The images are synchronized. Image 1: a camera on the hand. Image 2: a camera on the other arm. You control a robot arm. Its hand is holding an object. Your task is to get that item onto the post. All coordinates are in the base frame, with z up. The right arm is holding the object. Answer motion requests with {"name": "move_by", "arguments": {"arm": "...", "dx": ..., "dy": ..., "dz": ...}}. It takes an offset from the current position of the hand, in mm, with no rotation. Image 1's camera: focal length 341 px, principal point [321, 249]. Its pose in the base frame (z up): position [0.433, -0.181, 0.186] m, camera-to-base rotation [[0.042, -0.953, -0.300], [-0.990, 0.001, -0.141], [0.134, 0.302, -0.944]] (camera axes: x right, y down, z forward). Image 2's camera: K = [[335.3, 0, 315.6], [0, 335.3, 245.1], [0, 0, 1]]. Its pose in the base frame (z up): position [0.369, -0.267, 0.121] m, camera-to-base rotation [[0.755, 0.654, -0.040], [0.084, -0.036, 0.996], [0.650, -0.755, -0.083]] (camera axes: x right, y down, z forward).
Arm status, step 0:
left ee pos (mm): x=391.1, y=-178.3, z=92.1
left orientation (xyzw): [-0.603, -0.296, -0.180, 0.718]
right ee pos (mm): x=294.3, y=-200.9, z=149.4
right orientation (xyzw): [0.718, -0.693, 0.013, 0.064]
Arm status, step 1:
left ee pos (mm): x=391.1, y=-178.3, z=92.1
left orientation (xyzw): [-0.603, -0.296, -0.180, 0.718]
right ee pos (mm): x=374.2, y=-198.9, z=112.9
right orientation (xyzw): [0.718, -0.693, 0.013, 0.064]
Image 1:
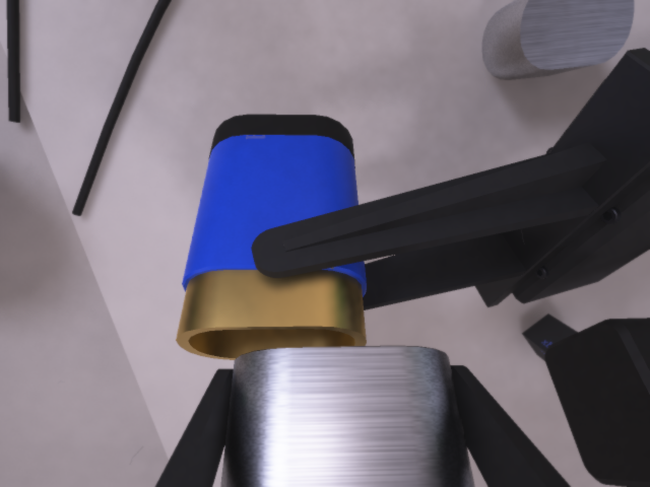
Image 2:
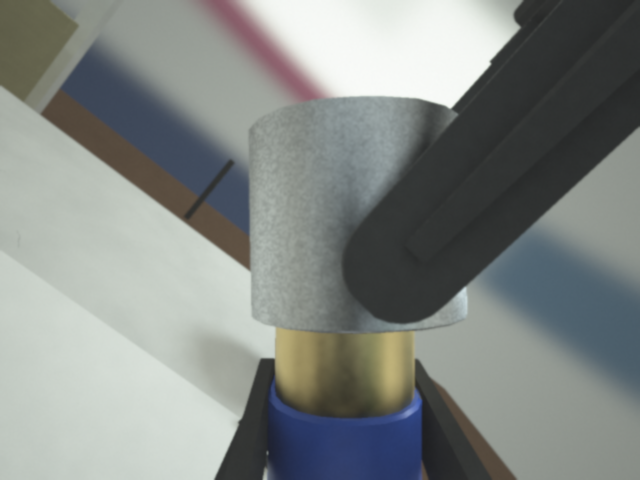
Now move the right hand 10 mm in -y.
{"name": "move_by", "arguments": {"arm": "right", "dx": 0.0, "dy": -10.0, "dz": 0.0}}

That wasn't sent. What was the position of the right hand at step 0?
x=294.3, y=-200.9, z=149.4
